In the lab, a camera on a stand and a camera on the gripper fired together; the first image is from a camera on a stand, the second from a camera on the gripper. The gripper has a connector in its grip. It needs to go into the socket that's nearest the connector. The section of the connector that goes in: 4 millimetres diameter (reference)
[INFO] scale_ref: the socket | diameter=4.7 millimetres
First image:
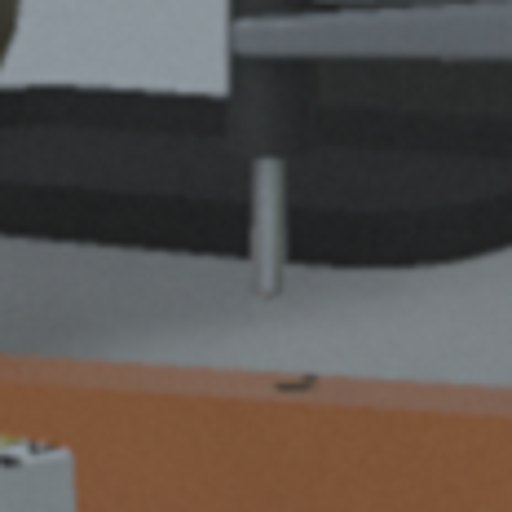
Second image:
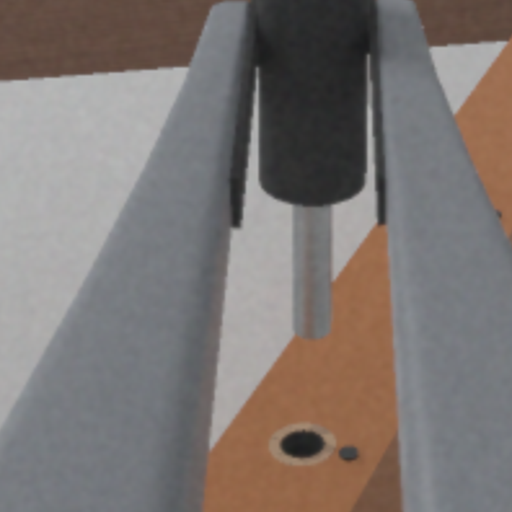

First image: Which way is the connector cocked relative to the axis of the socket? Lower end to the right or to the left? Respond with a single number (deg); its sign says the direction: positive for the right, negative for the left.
-1
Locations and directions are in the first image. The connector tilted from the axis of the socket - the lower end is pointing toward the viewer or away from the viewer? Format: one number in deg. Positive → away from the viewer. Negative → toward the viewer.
-2
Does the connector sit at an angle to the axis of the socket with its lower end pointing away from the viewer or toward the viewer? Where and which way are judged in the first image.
Toward
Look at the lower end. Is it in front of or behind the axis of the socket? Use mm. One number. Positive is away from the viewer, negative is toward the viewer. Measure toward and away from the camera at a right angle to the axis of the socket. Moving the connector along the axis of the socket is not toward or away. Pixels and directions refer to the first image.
1
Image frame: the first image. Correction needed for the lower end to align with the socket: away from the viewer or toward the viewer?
Toward
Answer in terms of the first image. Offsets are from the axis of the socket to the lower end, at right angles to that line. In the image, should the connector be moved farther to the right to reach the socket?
Yes
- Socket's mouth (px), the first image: x=293, y=386
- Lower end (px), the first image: x=268, y=295
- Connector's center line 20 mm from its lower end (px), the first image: x=269, y=136
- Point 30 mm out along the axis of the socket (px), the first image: x=290, y=150
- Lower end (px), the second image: x=312, y=332
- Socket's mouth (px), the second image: x=302, y=444
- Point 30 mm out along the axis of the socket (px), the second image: x=292, y=188
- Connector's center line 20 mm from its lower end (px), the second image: x=312, y=161
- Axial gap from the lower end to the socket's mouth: 12 mm
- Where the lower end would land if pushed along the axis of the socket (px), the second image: x=315, y=425
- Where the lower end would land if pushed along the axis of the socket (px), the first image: x=269, y=385
